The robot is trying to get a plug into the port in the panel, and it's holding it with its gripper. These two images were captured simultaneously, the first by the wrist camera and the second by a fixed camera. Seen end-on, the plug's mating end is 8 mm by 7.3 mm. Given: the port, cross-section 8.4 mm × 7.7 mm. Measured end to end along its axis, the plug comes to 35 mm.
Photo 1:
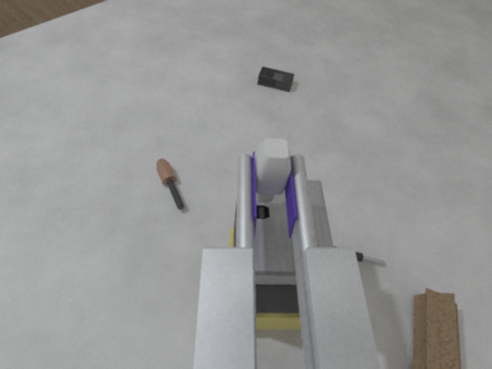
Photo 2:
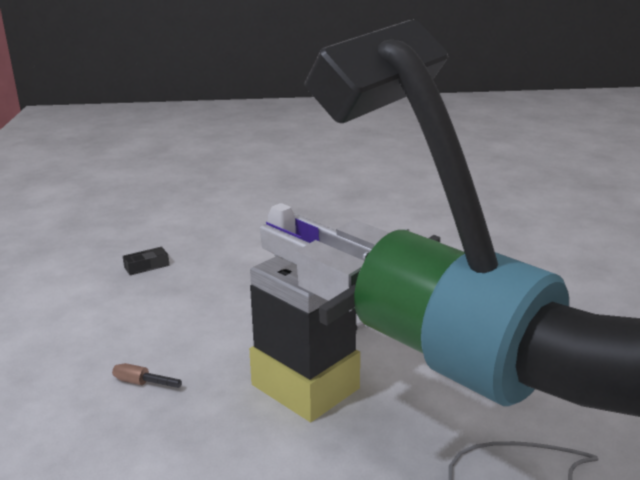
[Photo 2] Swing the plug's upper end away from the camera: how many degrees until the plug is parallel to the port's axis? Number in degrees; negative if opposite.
0
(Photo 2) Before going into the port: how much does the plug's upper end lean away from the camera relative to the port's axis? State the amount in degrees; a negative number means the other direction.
0
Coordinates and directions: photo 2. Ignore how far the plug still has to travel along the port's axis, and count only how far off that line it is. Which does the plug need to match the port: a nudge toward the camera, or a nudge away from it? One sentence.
It needs a nudge toward the camera.
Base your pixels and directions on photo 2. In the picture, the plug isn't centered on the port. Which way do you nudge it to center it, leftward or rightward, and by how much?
Rightward, 1.3 mm
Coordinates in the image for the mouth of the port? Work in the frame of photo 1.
(262, 212)
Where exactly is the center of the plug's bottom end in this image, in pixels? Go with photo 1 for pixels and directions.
(264, 196)
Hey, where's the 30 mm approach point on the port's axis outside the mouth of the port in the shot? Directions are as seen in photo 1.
(270, 176)
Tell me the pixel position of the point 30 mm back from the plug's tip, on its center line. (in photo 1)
(274, 156)
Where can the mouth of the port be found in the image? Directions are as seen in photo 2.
(285, 272)
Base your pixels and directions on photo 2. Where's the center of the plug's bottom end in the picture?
(282, 255)
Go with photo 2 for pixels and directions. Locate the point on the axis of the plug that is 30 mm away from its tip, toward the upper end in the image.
(281, 214)
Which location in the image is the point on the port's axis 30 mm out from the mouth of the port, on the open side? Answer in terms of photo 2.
(283, 231)
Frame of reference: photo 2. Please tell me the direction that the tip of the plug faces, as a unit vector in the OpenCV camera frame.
[0.00, 0.90, 0.43]
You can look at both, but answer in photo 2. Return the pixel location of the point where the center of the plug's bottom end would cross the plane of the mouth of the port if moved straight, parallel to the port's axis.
(283, 271)
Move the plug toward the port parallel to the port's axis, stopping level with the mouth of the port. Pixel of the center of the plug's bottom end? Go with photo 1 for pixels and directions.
(262, 208)
